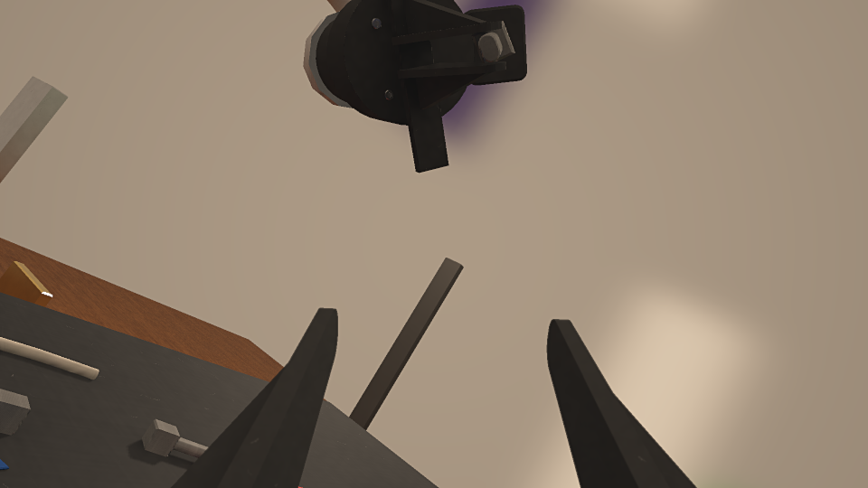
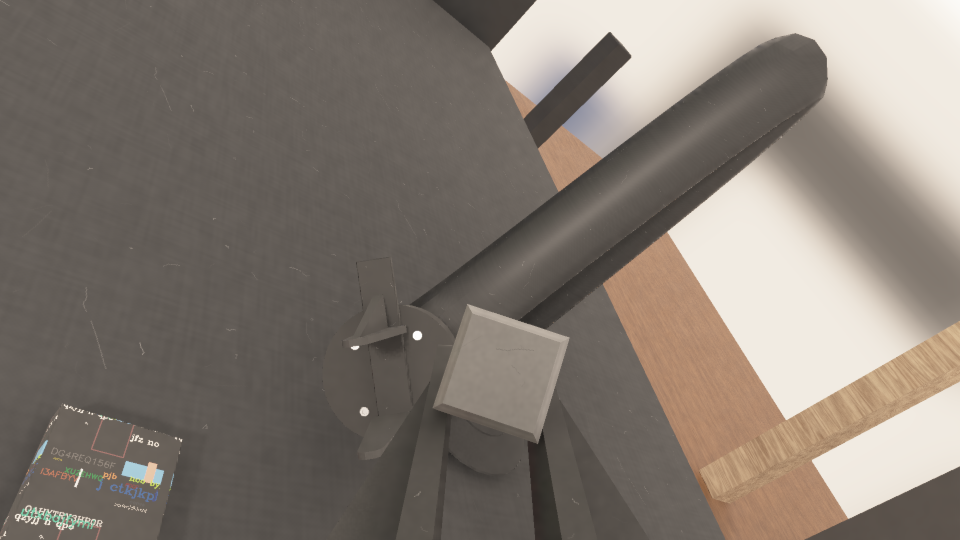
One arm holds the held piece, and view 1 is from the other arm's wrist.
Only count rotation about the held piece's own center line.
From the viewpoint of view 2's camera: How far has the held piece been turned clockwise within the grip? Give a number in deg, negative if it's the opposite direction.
16

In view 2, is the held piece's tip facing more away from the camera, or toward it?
away
